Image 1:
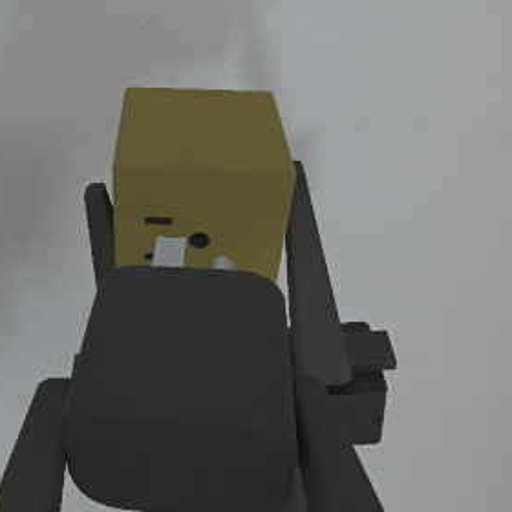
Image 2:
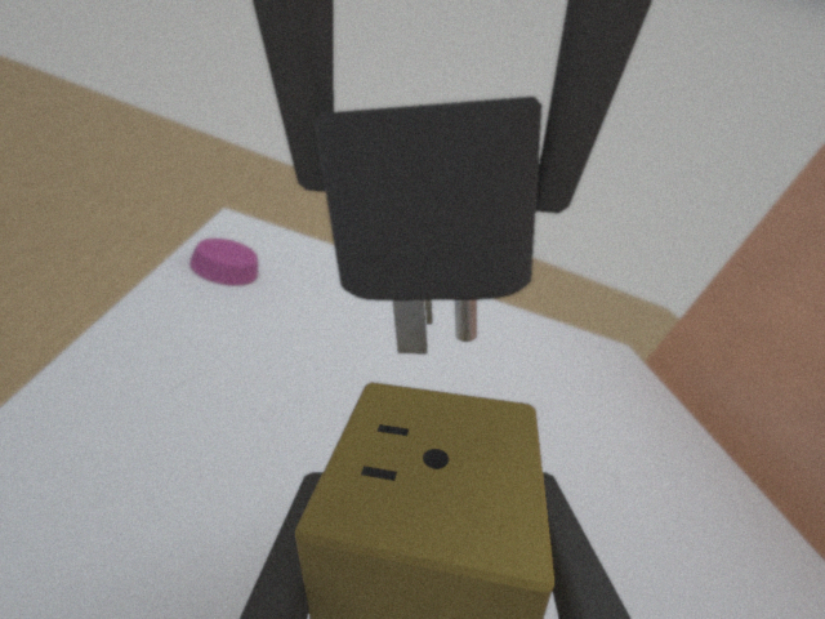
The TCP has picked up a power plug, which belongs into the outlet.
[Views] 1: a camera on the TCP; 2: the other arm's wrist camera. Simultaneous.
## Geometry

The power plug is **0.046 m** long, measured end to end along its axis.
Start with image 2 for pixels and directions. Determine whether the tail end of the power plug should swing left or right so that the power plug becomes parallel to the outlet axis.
right
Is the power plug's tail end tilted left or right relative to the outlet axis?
left
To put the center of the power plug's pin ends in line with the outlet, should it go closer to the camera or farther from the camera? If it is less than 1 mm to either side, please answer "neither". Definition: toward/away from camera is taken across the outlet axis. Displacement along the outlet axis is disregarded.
closer
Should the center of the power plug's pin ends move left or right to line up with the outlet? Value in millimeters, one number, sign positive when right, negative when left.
-5.6
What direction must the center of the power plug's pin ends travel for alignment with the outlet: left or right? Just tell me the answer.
left
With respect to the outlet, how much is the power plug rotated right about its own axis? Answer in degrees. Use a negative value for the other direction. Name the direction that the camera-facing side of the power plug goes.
4
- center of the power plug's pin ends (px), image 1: [195, 261]
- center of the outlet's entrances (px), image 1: [177, 239]
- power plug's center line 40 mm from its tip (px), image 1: [179, 432]
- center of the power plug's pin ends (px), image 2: [439, 337]
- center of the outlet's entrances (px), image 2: [409, 454]
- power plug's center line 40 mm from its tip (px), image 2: [430, 144]
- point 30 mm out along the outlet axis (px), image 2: [411, 336]
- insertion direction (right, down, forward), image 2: [-0.02, 0.89, 0.46]
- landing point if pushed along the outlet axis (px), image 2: [435, 414]
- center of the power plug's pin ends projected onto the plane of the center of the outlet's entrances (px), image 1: [193, 199]
